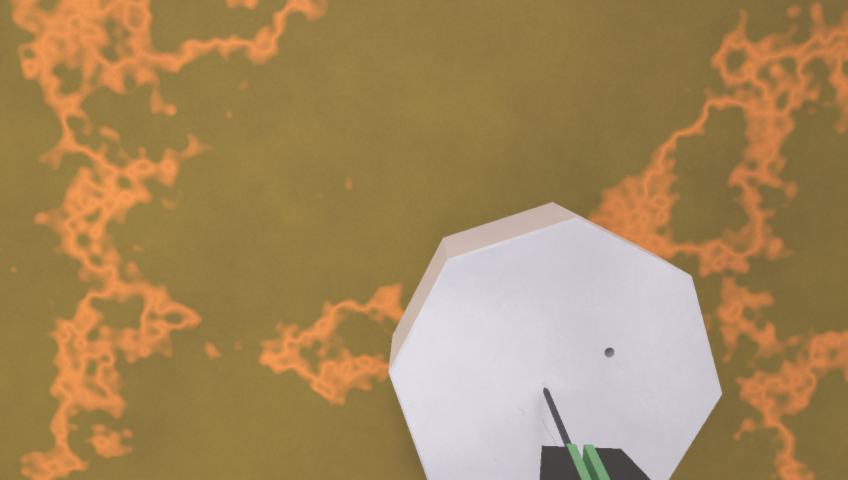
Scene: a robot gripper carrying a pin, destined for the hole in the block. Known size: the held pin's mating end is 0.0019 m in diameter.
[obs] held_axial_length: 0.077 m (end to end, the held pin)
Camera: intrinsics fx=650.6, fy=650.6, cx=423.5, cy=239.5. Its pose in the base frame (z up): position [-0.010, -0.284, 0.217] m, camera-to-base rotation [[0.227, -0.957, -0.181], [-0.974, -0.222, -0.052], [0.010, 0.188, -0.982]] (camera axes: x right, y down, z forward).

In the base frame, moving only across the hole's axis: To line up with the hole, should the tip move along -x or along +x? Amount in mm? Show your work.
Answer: Move right ≈ 21.5 mm, along [0.23, -0.97, 0.00]
Move down in the image ≈ -8.5 mm, along [-0.97, -0.23, 0.00]
x: 21.5 × 0.23 + -8.5 × -0.97 = 13.2 mm
=> +x, 13.2 mm
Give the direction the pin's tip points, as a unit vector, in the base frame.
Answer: [0.00, -0.03, -1.00]
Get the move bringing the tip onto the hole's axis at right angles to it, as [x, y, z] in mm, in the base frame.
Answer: [13.2, -19.0, 0.0]
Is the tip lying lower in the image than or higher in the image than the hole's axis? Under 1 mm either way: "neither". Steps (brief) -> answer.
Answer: Tip at [544, 387], hole at [609, 352]
Gap along the axis ≈ 7.0 mm
Pushed straight in, it lands at [540, 378]
Its miss has a component of 25.7 px down in the image
Scale that way ≈ 3.01 px/mm
Offset = 25.7 / 3.01 = 8.5 mm
=> lower
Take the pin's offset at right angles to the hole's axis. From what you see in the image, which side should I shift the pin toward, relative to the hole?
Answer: The right
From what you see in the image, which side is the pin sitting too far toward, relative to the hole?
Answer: The left
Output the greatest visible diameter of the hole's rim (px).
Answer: 10 px
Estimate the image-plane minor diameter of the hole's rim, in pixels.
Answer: 10 px
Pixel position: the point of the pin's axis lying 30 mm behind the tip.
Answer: [563, 434]
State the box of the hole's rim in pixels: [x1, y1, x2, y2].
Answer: [604, 347, 614, 357]
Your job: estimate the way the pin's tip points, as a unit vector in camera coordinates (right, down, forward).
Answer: [0.02, -0.18, 0.98]
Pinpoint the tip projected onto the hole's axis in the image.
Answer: [616, 360]
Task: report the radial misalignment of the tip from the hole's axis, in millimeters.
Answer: 23.1 mm
